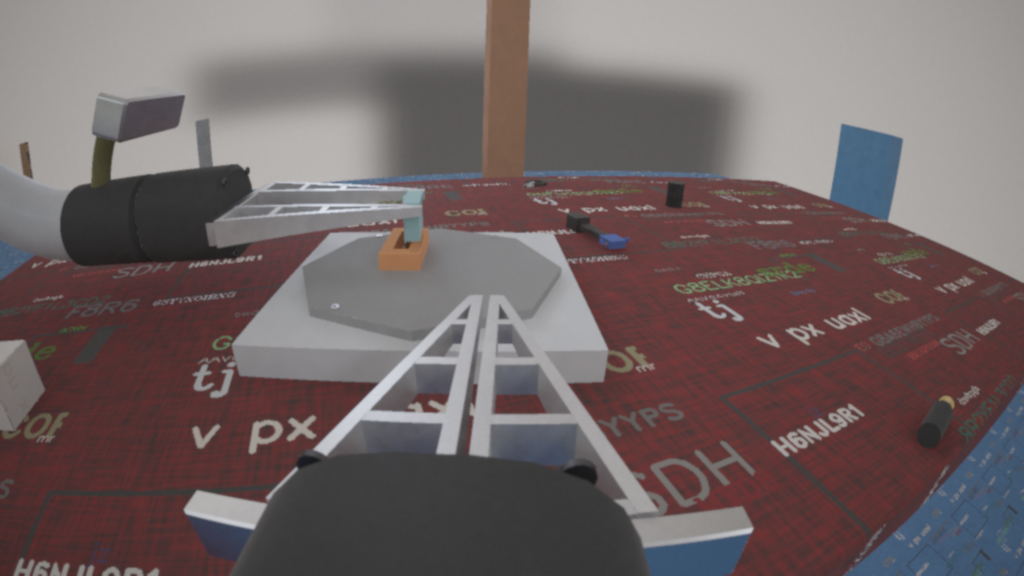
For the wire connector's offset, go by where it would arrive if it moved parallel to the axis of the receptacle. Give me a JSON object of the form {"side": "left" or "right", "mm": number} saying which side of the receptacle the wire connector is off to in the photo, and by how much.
{"side": "right", "mm": 5.3}

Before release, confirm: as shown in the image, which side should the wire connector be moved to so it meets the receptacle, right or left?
Left

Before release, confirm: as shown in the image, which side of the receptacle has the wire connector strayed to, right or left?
Right
